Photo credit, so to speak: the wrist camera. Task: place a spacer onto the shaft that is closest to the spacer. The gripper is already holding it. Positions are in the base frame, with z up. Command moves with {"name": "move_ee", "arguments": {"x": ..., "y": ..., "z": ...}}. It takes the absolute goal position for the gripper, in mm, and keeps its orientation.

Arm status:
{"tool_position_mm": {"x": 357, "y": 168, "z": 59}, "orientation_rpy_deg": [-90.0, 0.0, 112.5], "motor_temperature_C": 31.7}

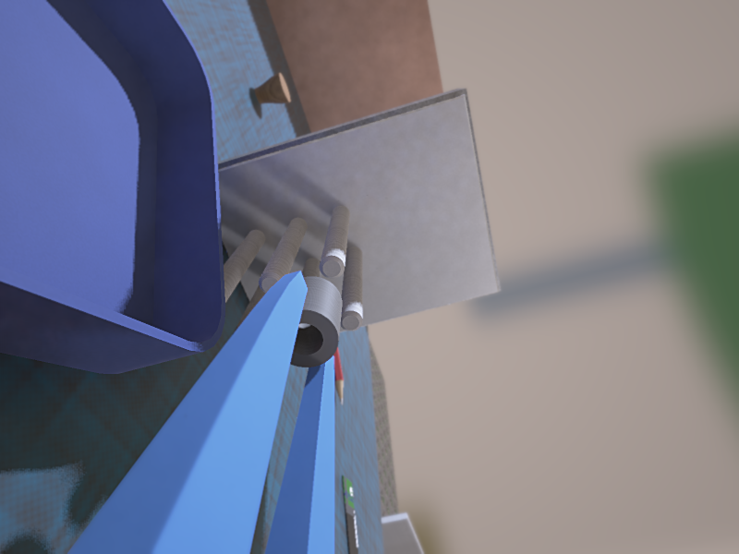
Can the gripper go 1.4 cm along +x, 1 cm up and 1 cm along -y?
{"name": "move_ee", "arguments": {"x": 371, "y": 158, "z": 69}}
